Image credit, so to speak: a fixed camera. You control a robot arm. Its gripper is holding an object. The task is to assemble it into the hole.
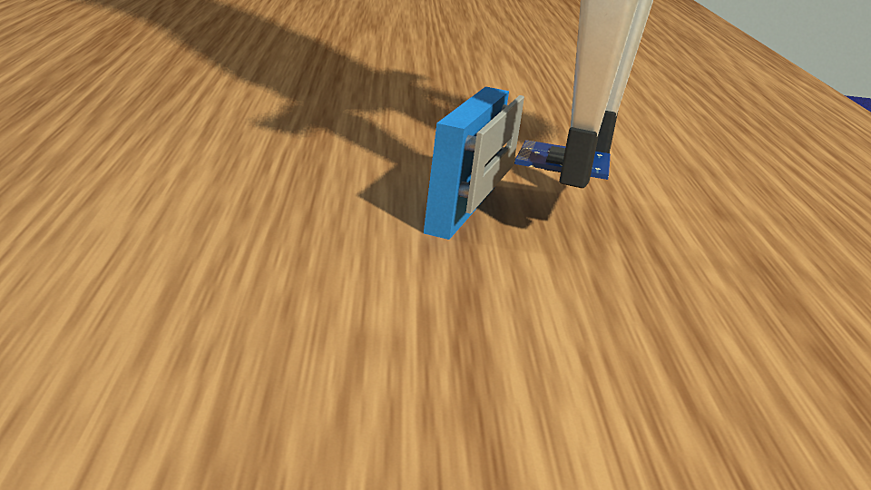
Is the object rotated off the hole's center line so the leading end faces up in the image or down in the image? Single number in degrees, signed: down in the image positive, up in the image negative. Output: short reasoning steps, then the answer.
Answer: Leading end at (520, 151)
30 mm back along its center line: (606, 165)
If it were straight, that would be at (605, 169)
The difference has a component of 4.0 px up in the image
At about 2.96 px/mm, that's 4.0 / 2.96 = 1.4 mm
Its tail end leans asin(1.4 / 30) = 3° that way, so its leading end points down in the image
Final answer: 3
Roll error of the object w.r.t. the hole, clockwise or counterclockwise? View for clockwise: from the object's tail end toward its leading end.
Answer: Clockwise
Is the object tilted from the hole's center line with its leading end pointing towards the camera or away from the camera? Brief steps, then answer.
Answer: If it were straight, the object would be seen about 79° from end-on
It's seen about 86° from end-on
Its tail end leans 86 - 79 = 7° away from the camera, so its leading end points towards the camera
Final answer: Towards
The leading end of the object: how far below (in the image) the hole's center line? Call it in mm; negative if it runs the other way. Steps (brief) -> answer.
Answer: Leading end at (520, 151), hole at (499, 155)
Gap along the axis ≈ 5.2 mm
Pushed straight in, it lands at (505, 148)
Its miss has a component of 8.2 px up in the image
Scale that way ≈ 2.93 px/mm
Offset = 8.2 / 2.93 = 2.8 mm
Final answer: -2.8
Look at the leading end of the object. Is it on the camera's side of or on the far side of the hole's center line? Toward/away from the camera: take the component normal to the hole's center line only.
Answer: Far side
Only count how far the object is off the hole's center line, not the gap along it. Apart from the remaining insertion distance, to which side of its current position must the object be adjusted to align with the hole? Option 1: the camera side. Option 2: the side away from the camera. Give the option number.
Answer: 1
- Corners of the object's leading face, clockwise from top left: (525, 139), (524, 144), (514, 164), (514, 159)
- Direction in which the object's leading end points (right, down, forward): [-0.97, -0.18, 0.14]
